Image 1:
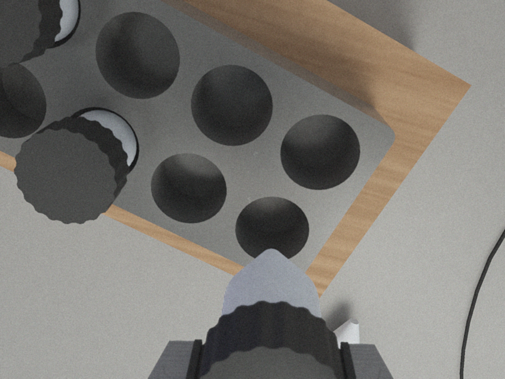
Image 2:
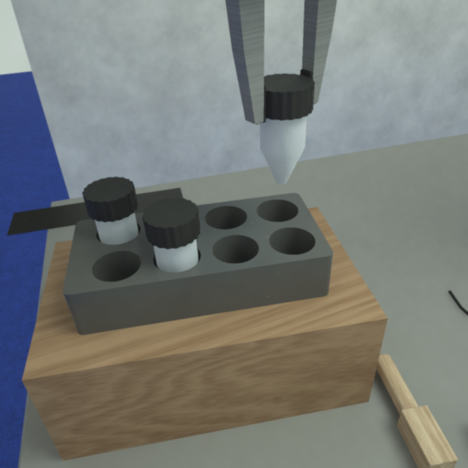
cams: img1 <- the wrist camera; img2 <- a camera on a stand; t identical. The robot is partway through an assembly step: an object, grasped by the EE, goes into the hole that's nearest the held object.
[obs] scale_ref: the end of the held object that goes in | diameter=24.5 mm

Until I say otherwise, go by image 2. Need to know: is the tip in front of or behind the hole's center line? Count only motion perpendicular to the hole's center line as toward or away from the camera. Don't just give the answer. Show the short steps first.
Image 2: tip at (281, 181), hole at (292, 240)
Image 1: tip at (271, 257), hole at (272, 230)
Let g be the gap along the axis, d the offset away from image 2's camera, and s the offset to the right in image 2
s ≈ -7.4 mm
In image 2 it looks 33.5 mm out along the axis: 0.8 g + 0.6 d + 0.01 s = 33.5
In image 1 it looks 8.1 mm out along the axis: 0.47 g - 0.62 d + 0.63 s = 8.1
Solving: g = 36.6 mm, d = 7.2 mm
Answer: behind
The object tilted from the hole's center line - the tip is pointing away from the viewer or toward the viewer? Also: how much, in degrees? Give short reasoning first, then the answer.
If it were straight, the object would be seen about 61° from end-on
It's seen about 61° from end-on
Its rear end leans 61 - 61 = 0°
Answer: 0 degrees
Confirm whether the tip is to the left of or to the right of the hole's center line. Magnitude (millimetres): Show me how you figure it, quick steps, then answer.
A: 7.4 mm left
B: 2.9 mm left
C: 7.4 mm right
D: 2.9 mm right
Tip at (281, 181), hole at (292, 240)
Gap along the axis ≈ 36.6 mm
Pushed straight in, it lands at (280, 233)
Its miss has a component of 12.1 px to the left
Scale that way ≈ 1.64 px/mm
Offset = 12.1 / 1.64 = 7.4 mm
Answer: A
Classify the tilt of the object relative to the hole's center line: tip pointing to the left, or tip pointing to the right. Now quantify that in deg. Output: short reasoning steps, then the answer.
Tip at (281, 181)
50 mm back along its center line: (283, 94)
If it were straight, that would be at (283, 94)
The difference has a component of 0.0 px to the left
At about 1.98 px/mm, that's 0.0 / 1.98 = 0.0 mm
Its rear end leans asin(0.0 / 50) = 0° that way
Answer: 0 degrees
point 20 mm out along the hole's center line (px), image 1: (272, 258)
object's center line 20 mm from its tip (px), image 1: (271, 297)
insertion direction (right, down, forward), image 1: [0.04, -0.39, 0.92]
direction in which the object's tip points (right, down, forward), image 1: [0.04, -0.39, 0.92]
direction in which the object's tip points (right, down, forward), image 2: [0.04, 0.81, 0.58]
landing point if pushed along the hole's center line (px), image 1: (271, 206)
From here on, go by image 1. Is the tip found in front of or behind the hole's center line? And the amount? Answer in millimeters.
10.1 mm in front
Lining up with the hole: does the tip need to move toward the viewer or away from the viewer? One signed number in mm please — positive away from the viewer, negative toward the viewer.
+10.1
